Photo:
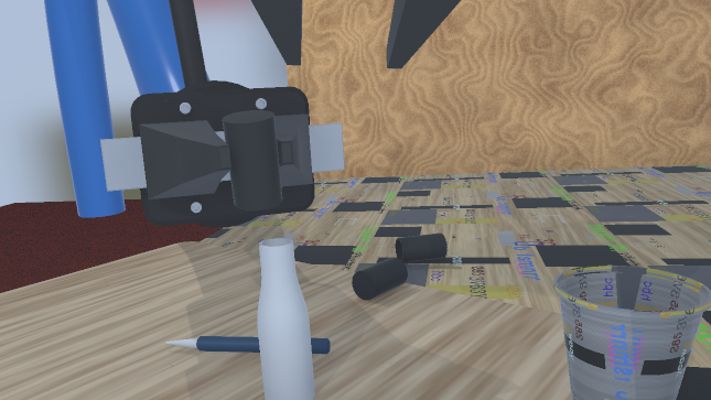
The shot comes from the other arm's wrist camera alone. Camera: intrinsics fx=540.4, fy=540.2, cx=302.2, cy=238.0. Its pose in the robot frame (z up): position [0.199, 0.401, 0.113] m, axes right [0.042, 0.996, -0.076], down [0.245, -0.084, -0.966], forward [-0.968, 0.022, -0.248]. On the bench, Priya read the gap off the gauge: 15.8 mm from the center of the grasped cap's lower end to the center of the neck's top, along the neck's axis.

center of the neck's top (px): (275, 242)
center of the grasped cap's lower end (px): (258, 201)
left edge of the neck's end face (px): (258, 243)
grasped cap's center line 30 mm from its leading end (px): (248, 118)
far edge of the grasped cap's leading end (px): (257, 192)
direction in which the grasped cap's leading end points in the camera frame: [0.08, 0.89, 0.44]
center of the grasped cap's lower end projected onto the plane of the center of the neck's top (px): (262, 244)
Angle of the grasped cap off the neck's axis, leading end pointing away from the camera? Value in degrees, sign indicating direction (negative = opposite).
12
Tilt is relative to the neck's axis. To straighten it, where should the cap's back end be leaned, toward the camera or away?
It should be leaned away from the camera.
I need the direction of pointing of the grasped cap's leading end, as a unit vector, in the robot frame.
[-0.21, 0.01, -0.98]
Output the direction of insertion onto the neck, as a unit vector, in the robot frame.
[0.00, 0.00, -1.00]
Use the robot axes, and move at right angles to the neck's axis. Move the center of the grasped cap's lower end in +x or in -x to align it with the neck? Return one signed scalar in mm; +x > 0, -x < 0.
-1.0
